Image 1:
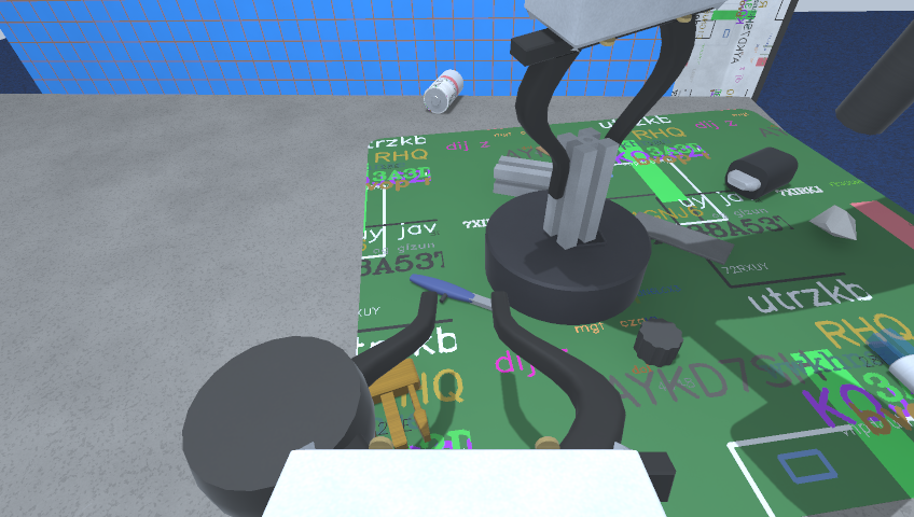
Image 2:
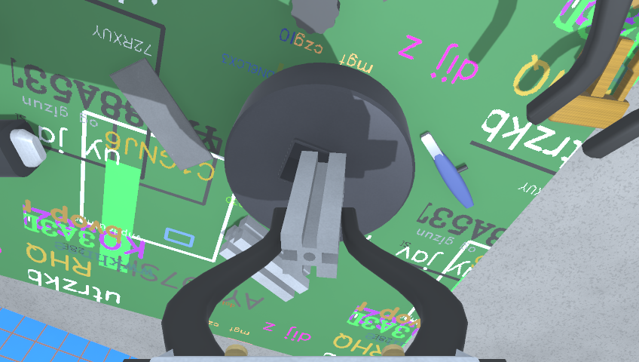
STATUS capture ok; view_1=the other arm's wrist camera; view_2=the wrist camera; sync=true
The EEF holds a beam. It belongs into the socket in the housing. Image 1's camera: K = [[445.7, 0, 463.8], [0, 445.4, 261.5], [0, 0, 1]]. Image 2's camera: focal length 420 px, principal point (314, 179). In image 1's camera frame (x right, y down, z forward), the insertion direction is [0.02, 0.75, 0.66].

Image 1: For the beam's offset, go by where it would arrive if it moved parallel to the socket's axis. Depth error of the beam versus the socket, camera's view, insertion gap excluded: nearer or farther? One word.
nearer
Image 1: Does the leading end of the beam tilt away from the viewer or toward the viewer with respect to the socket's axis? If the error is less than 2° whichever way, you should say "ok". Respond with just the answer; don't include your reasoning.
ok
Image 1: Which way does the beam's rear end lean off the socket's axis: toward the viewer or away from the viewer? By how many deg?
0.7° away
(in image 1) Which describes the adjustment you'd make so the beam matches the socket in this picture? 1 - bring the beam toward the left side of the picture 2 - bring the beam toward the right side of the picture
2
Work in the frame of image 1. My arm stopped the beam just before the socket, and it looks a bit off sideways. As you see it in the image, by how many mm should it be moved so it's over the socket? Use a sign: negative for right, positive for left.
-5 mm
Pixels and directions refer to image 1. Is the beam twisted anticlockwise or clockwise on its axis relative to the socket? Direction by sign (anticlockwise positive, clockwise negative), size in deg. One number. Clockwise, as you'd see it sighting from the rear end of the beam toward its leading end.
21.0
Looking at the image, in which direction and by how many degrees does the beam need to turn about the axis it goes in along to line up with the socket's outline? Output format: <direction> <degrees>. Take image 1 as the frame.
clockwise 21.0
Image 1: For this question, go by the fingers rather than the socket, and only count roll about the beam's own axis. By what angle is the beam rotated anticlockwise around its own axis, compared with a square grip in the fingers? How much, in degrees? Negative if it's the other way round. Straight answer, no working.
-0.4
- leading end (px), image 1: (568, 234)
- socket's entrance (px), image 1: (579, 231)
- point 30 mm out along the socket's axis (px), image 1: (587, 184)
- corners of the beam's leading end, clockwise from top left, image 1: (542, 229), (572, 219), (595, 239), (565, 249)
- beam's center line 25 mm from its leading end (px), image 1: (576, 195)
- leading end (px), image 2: (323, 170)
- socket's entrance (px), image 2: (308, 168)
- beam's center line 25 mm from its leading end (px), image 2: (317, 204)
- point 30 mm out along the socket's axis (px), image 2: (302, 210)
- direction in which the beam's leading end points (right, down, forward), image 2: [0.11, -0.57, 0.81]
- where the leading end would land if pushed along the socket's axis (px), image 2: (323, 169)
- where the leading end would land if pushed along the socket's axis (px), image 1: (568, 234)
